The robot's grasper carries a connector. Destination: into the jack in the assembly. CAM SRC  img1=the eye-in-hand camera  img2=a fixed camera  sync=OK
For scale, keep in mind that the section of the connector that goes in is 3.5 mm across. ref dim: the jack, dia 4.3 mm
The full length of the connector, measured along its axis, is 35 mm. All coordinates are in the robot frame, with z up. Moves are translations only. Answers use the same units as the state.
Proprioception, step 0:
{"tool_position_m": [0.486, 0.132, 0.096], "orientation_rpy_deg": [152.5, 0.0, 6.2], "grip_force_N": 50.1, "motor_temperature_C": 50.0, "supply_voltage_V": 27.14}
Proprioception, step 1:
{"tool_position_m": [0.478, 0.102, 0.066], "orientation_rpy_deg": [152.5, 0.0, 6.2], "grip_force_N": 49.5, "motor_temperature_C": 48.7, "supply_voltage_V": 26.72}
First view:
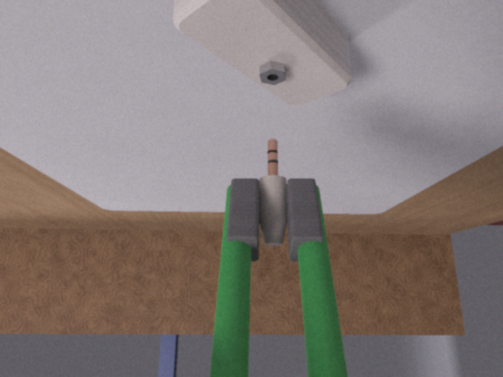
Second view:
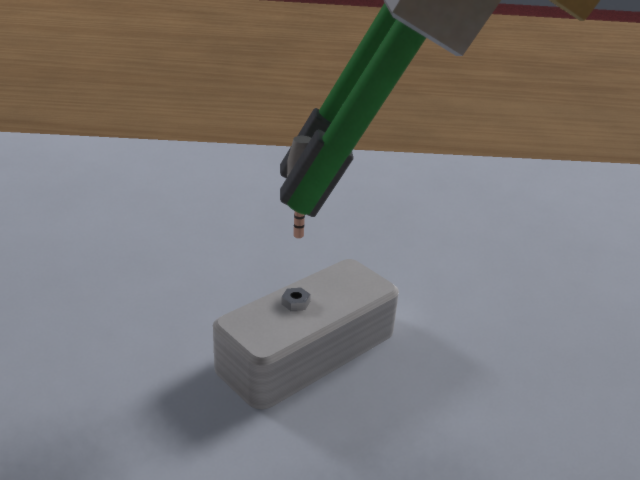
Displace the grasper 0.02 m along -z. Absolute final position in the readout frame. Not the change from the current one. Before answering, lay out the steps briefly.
Now at [0.478, 0.102, 0.066]
Move by [0.000, 0.000, -0.020]
x: 0.478 + 0.000 = 0.478
y: 0.102 + 0.000 = 0.102
z: 0.066 - 0.020 = 0.046
=> [0.478, 0.102, 0.046]
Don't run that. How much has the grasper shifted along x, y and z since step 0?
[-0.008, -0.030, -0.030]
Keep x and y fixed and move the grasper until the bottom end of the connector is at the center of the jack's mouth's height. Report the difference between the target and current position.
[0.000, 0.000, -0.024]
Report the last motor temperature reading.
48.7 C
